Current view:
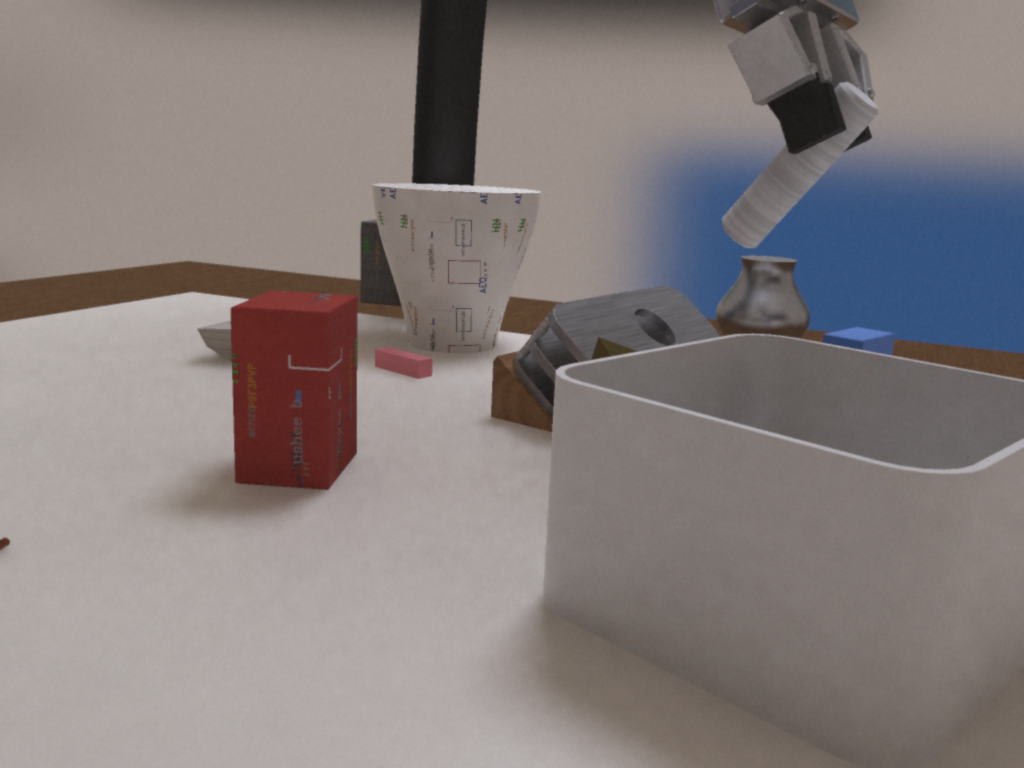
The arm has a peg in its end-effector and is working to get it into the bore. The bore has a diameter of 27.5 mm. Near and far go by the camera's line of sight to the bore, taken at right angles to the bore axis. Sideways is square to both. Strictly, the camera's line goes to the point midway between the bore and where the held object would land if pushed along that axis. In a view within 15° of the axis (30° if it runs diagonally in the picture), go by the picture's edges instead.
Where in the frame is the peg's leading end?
[736, 235]

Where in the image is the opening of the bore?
[655, 327]

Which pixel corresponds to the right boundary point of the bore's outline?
[674, 343]

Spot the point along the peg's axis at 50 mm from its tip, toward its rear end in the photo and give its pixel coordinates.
[806, 157]

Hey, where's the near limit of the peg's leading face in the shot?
[732, 239]

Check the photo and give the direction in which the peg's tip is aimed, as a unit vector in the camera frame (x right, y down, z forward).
[-0.53, 0.65, 0.55]

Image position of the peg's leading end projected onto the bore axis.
[736, 235]

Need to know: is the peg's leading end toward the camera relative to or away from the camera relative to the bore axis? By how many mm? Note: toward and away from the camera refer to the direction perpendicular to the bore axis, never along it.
away, 0.7 mm

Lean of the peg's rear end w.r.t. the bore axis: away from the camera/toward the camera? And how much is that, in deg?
toward, 0.2 degrees

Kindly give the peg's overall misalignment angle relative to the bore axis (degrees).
0.2 degrees
